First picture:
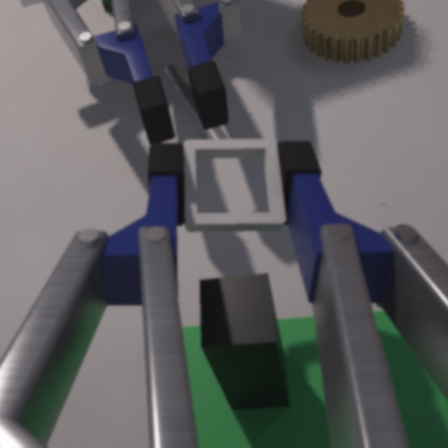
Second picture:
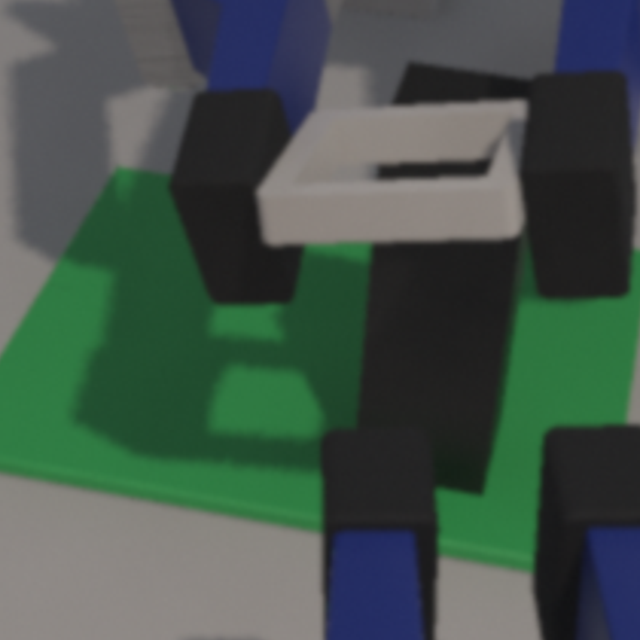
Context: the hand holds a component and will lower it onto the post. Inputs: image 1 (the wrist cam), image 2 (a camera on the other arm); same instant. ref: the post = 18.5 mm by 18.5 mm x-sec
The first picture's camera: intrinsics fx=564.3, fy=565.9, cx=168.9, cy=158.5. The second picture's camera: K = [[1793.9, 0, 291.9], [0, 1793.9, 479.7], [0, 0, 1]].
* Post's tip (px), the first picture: (235, 308)
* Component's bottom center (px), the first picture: (231, 188)
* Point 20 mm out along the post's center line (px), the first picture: (223, 271)
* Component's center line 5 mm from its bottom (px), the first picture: (232, 180)
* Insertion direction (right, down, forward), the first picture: [0.22, 0.62, 0.75]
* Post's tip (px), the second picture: (468, 105)
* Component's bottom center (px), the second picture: (410, 194)
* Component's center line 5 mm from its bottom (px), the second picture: (406, 150)
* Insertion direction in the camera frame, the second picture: [-0.04, 0.77, 0.64]
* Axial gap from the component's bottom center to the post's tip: 6.2 mm
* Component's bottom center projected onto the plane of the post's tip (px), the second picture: (406, 243)
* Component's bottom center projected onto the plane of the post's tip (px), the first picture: (234, 201)
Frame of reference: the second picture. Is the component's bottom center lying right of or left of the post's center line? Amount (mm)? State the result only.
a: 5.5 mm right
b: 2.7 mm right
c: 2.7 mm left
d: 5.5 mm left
d
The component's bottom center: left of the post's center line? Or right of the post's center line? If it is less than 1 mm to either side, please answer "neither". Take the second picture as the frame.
Left
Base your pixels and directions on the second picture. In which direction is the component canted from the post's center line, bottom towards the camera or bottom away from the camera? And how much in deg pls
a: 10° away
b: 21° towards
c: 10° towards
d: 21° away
c
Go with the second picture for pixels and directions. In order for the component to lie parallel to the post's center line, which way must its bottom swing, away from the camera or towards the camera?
Away
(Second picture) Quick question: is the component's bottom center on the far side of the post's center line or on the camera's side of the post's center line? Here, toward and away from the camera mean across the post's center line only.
Camera's side
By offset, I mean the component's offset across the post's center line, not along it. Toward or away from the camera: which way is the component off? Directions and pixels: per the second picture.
Toward the camera
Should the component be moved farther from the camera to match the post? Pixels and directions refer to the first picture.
No
